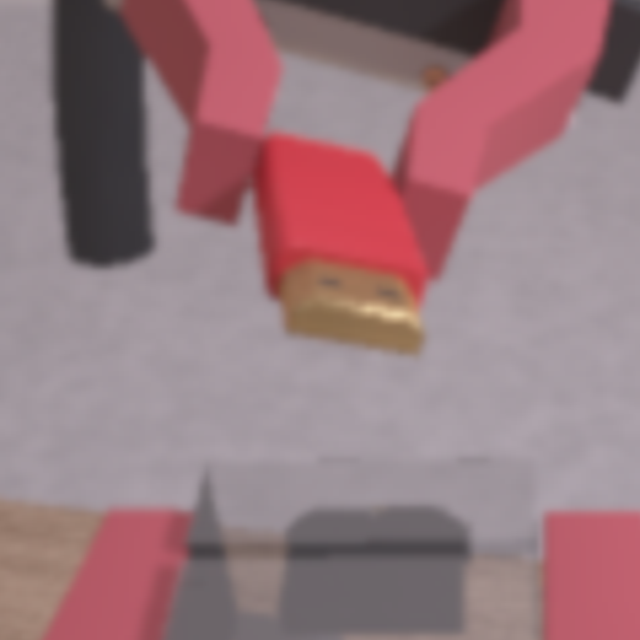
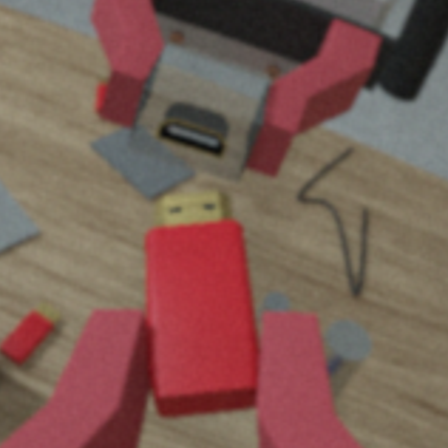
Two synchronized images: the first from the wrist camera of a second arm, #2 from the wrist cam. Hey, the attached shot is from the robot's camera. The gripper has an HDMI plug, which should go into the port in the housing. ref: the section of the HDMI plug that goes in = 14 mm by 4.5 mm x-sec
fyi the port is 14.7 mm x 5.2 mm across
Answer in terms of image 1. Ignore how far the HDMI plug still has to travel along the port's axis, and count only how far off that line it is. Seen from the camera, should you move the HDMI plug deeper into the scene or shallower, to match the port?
Deeper
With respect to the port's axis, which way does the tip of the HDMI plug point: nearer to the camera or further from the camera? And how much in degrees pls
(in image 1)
Nearer, 5°
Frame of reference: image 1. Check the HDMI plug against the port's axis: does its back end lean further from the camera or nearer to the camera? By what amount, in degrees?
Further, 5°
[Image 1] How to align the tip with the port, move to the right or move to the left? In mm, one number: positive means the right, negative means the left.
4.0
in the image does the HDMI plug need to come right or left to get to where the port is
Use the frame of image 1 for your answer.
right
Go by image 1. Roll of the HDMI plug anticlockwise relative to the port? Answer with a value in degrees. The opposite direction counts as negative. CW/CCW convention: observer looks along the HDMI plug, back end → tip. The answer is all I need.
20
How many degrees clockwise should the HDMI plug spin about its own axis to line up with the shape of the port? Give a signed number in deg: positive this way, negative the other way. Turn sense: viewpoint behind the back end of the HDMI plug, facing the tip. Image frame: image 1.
20
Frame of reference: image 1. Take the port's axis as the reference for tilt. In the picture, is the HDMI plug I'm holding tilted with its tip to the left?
No
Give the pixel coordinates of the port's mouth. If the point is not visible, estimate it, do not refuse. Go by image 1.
(377, 535)
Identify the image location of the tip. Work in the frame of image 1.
(359, 327)
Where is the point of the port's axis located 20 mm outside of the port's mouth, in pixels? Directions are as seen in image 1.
(391, 394)
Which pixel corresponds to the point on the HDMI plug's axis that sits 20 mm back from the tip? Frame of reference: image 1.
(336, 240)
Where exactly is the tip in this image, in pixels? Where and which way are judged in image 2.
(192, 201)
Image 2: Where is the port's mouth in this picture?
(192, 137)
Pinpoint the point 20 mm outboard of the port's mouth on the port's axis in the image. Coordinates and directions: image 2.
(176, 191)
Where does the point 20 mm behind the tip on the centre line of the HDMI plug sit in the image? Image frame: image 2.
(198, 284)
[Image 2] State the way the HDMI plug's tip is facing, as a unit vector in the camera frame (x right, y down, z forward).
[-0.16, -0.74, 0.66]
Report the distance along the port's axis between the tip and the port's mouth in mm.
26.3 mm
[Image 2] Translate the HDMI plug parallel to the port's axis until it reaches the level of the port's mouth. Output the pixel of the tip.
(211, 128)
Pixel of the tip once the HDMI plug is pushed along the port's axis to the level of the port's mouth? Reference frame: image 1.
(333, 503)
